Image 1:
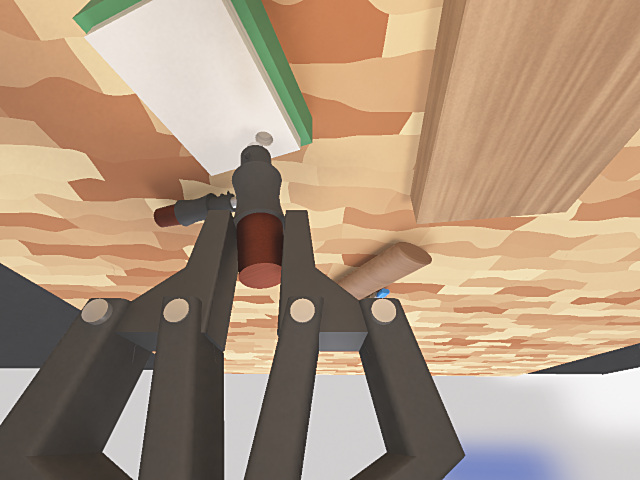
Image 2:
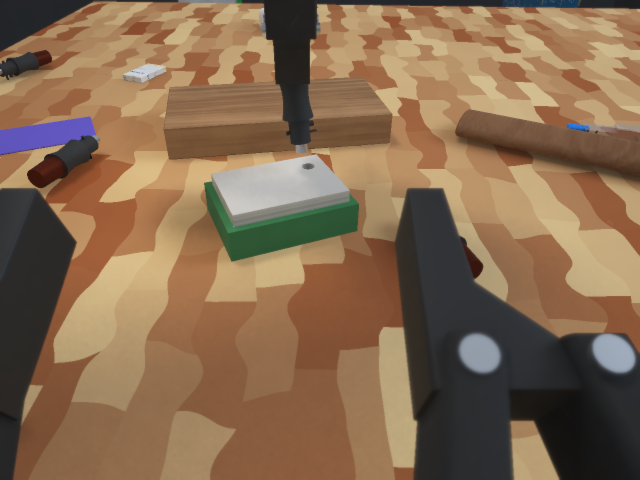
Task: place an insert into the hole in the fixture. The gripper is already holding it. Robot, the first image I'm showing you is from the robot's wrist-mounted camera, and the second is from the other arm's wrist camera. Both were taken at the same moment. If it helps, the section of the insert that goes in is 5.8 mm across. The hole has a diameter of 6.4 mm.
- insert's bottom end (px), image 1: (255, 148)
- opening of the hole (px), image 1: (264, 139)
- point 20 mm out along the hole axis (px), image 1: (258, 179)
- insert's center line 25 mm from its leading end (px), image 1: (258, 200)
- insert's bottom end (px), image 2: (302, 151)
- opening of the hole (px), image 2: (308, 166)
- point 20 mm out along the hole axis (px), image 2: (307, 128)
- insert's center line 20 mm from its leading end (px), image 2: (297, 110)
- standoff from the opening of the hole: 9 mm
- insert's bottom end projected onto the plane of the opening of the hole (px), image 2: (302, 167)
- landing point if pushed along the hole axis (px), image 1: (258, 132)
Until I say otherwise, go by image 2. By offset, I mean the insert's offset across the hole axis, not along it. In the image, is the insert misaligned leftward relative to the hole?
Yes
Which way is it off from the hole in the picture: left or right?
Left
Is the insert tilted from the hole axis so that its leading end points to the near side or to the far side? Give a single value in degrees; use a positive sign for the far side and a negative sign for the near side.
-9
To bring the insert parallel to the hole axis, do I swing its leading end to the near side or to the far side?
far side
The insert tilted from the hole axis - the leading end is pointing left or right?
right
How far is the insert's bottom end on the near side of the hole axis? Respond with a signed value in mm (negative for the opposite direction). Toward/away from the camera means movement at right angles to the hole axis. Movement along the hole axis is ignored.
2
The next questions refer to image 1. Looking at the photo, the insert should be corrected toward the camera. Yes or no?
No
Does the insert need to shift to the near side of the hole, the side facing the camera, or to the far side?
far
